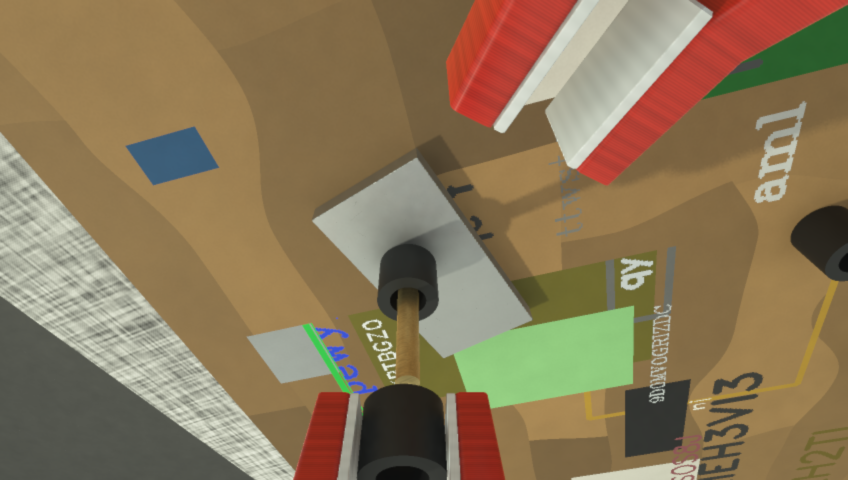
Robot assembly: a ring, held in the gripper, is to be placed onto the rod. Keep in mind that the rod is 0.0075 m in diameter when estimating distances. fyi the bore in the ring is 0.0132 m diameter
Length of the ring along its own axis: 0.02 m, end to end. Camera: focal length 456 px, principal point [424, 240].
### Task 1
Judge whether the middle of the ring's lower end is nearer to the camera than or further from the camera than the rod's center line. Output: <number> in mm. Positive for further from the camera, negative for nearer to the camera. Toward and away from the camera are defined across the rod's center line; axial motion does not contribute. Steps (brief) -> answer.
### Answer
Leading end at [403, 407], rod at [407, 383]
Gap along the axis ≈ 9.5 mm
Pushed straight on, it lands at [403, 379]
Its miss has a component of 4.2 px nearer to the camera
Scale that way ≈ 2.09 px/mm
Offset = 4.2 / 2.09 = 2.0 mm
Final answer: -2.0
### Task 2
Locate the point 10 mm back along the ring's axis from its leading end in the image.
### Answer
[403, 441]
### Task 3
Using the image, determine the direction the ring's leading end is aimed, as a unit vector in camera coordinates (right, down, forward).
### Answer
[-0.02, -0.59, 0.81]
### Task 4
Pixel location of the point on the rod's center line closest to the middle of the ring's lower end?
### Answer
[407, 411]
